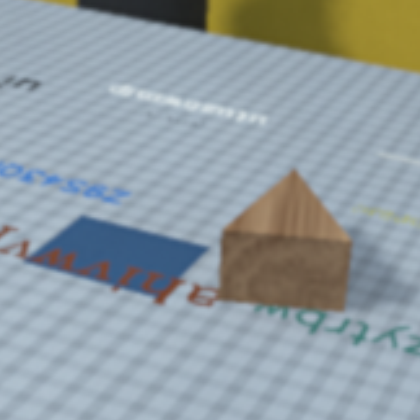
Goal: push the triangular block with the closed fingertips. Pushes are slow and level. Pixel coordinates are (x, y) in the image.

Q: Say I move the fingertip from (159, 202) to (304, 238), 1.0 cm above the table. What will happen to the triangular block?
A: It slides, and turns clockwise by about 40° (seen from above).
